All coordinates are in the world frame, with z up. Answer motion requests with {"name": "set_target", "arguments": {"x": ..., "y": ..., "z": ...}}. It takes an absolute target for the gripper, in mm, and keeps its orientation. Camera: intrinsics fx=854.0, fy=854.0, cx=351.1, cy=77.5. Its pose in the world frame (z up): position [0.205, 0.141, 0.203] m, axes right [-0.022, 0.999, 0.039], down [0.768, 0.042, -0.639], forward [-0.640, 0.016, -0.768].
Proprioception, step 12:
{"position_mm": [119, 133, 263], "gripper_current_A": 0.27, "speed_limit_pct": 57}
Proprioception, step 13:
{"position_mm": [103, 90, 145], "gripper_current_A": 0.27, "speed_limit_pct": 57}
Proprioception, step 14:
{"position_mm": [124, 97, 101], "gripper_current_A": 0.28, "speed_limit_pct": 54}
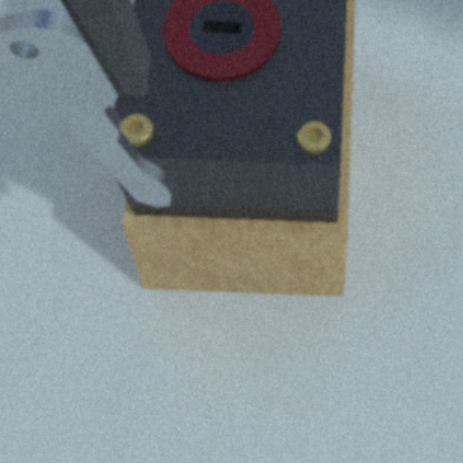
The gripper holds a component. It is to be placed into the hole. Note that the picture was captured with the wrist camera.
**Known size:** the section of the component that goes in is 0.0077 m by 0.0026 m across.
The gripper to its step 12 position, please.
{"name": "set_target", "arguments": {"x": 119, "y": 133, "z": 263}}
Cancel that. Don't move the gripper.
{"name": "set_target", "arguments": {"x": 124, "y": 97, "z": 101}}
